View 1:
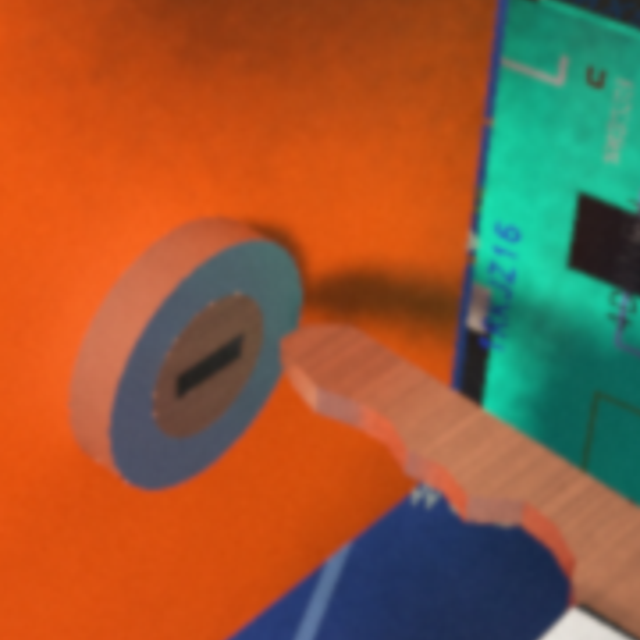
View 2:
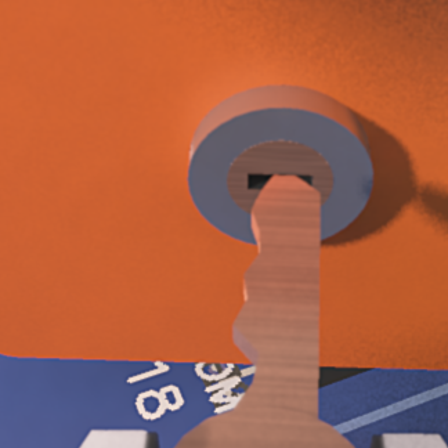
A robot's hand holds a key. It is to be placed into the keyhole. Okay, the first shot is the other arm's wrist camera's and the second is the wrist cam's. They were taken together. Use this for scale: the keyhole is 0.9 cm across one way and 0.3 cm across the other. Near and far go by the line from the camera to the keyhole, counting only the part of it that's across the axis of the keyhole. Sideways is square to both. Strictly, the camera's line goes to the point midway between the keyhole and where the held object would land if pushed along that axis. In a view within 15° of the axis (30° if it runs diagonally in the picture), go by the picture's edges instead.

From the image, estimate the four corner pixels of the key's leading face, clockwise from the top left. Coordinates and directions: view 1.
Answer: [281, 339], [302, 325], [301, 349], [280, 363]

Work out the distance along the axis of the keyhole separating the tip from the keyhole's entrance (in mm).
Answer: 9.5 mm

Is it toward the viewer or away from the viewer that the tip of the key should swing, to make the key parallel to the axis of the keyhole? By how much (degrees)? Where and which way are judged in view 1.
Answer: toward, 3°

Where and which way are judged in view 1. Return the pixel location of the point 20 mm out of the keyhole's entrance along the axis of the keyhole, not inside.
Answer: [376, 471]

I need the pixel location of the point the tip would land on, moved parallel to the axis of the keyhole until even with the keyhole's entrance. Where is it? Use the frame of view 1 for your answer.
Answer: [212, 297]

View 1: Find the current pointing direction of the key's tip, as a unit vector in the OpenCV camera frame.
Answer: [-0.72, -0.41, 0.56]

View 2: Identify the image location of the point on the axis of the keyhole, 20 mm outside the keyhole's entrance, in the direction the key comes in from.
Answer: [281, 291]

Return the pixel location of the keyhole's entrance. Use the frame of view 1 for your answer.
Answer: [209, 366]

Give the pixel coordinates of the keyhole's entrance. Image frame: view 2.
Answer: [280, 182]

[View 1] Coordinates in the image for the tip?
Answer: [291, 344]

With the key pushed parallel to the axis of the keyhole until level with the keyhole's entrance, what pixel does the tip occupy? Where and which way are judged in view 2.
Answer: [283, 136]

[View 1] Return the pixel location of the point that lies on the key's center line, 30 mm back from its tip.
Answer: [560, 521]

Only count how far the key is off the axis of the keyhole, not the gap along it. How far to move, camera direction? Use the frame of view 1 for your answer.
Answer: 5.8 mm away from the camera.

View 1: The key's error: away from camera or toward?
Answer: Toward the camera.

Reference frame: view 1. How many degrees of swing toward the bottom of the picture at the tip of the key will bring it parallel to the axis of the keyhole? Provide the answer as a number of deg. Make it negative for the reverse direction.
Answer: 2

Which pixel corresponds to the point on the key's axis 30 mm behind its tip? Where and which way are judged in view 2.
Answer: [272, 385]

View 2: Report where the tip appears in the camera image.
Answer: [284, 184]
